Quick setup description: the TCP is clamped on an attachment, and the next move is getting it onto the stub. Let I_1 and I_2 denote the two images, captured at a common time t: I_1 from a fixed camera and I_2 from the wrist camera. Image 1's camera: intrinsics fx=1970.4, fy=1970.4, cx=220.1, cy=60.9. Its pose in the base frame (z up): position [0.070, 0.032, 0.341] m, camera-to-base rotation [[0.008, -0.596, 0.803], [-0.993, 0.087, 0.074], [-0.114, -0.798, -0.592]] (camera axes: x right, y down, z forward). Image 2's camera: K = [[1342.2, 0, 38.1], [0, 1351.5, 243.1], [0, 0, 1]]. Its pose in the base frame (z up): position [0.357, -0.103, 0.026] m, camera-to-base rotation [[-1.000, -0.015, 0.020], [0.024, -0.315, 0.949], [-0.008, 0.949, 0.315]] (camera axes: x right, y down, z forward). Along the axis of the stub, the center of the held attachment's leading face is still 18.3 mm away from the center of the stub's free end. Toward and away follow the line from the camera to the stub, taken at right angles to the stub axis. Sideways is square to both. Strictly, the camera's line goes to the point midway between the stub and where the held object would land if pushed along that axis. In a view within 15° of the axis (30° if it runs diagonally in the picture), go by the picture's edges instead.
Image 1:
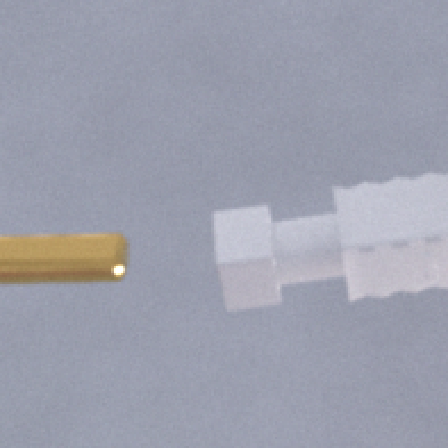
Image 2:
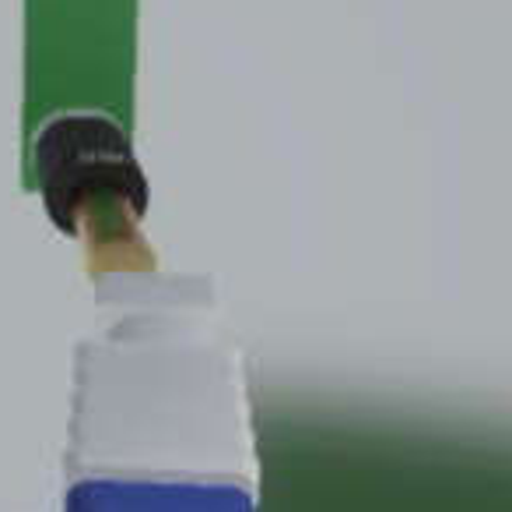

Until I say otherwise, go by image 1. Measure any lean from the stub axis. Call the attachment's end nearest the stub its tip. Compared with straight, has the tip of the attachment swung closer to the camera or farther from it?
closer
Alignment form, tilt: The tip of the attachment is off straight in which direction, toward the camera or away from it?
The tip is off straight by 4° toward the camera.
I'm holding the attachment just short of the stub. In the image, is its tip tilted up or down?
Down
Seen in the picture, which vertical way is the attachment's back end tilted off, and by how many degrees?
Up, 7°
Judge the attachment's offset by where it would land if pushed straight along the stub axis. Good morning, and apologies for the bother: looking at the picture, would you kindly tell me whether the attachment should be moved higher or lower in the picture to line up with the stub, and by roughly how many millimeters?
Higher, by 1.2 mm
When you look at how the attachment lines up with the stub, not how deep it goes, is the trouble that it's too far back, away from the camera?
No
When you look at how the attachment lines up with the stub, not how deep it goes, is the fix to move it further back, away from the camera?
Yes
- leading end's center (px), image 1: [219, 261]
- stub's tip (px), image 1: [125, 257]
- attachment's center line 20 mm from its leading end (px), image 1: [324, 246]
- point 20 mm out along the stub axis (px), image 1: [229, 255]
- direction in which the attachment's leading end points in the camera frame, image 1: [-0.99, 0.15, 0.06]
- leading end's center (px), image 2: [154, 316]
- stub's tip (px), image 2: [122, 268]
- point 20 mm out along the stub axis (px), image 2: [141, 319]
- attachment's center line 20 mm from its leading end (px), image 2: [155, 385]
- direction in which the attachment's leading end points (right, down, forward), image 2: [0.07, -0.35, 0.93]
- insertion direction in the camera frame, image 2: [-0.06, -0.32, 0.95]
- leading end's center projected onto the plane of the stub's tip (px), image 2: [136, 269]
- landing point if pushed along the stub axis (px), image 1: [124, 263]
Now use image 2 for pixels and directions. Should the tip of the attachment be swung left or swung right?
It should be swung left.
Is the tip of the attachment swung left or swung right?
It's swung right.
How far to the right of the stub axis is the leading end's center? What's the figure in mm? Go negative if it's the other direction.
+1.8
